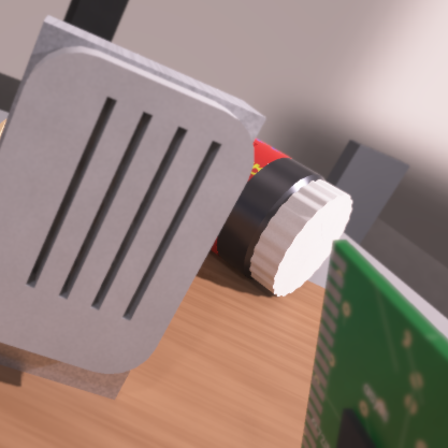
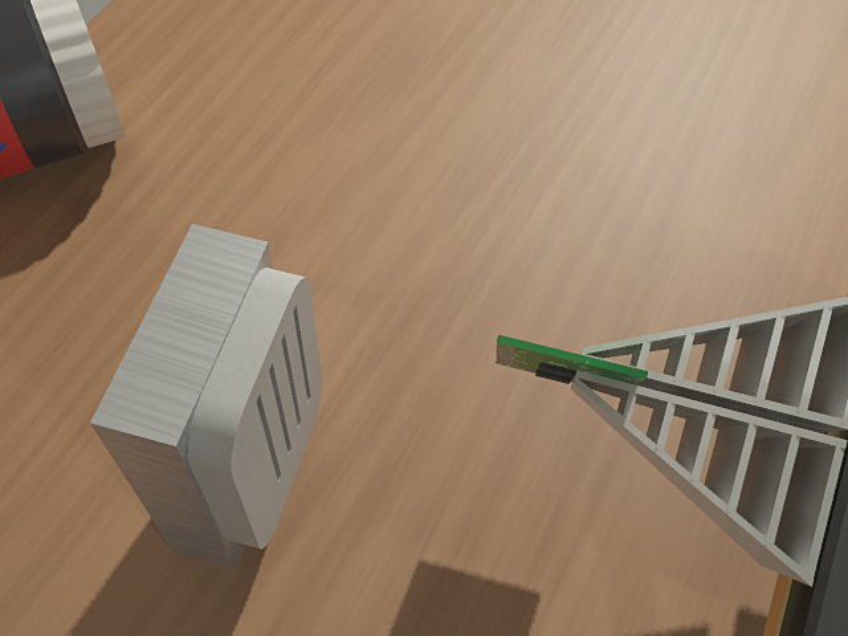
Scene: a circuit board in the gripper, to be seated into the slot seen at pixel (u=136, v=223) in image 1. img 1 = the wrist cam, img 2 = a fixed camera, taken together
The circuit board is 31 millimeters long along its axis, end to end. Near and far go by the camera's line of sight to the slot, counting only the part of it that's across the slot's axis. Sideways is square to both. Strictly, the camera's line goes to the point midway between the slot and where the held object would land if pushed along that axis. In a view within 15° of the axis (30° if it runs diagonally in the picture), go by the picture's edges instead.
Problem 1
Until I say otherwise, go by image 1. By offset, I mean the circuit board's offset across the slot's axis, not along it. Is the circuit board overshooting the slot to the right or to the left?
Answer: right
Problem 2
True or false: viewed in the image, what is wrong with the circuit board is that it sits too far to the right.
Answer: True
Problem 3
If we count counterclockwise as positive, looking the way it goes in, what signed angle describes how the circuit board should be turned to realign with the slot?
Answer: -24°
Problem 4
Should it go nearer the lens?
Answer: Yes
